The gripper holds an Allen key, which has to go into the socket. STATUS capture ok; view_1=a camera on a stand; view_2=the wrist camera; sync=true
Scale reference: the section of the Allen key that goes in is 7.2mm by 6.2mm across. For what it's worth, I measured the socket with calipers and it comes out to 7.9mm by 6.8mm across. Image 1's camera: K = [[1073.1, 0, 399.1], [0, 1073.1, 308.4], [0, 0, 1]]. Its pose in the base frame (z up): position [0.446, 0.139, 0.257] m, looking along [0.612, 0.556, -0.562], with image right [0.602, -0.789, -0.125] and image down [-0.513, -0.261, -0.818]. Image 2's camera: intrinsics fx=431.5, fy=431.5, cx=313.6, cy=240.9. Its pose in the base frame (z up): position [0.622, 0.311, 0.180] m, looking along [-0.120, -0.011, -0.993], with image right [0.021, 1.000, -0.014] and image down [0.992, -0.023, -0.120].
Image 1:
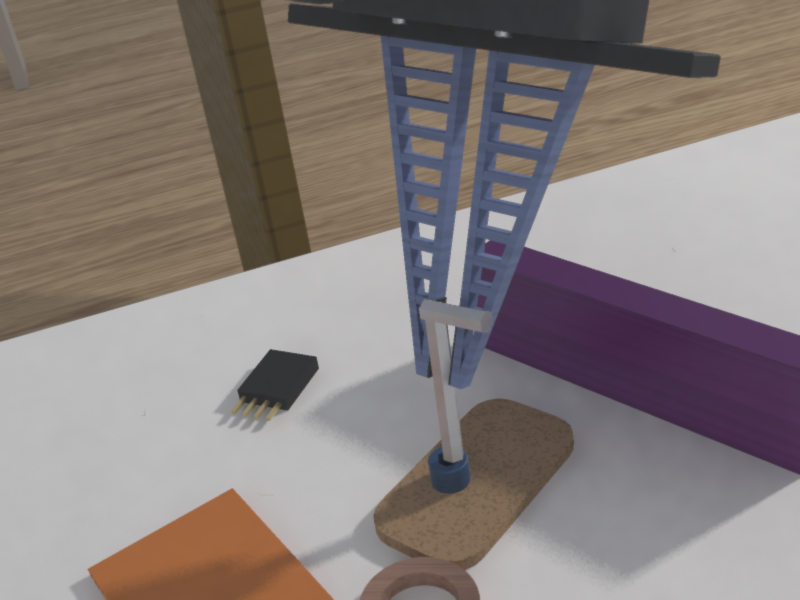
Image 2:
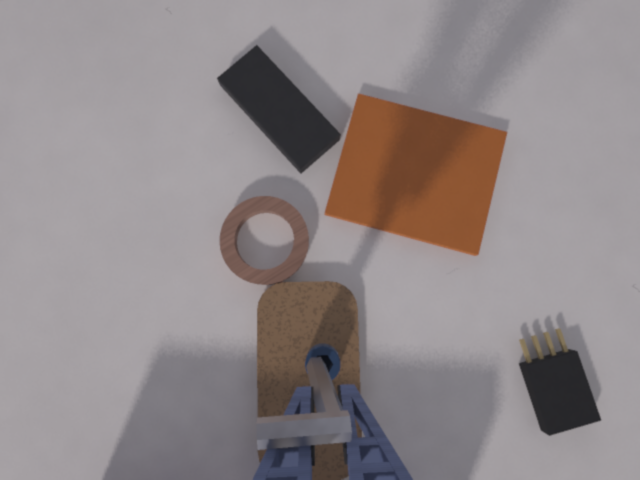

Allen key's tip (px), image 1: [453, 457]
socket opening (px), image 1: [447, 458]
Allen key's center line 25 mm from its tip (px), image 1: [445, 392]
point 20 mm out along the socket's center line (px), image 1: [441, 412]
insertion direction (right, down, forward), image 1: [0.13, 0.82, 0.56]
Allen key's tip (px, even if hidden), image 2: [315, 365]
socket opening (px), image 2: [322, 364]
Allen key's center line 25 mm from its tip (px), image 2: [322, 387]
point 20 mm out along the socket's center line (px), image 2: [323, 374]
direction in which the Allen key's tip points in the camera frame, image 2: [-0.08, 0.01, 1.00]
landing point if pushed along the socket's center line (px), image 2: [315, 364]
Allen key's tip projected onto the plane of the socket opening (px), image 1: [454, 460]

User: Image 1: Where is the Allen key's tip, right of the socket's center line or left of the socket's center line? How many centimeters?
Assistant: right, 0.20 cm

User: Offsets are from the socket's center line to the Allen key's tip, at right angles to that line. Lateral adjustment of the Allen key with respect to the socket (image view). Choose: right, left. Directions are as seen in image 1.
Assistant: Left

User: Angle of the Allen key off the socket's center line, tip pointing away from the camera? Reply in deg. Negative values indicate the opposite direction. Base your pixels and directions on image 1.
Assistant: -8.5

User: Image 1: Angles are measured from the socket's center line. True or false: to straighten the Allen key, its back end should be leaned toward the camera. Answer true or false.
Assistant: true

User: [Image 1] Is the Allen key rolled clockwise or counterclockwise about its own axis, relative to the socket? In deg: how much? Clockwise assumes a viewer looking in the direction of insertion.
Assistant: counterclockwise, 1.8°
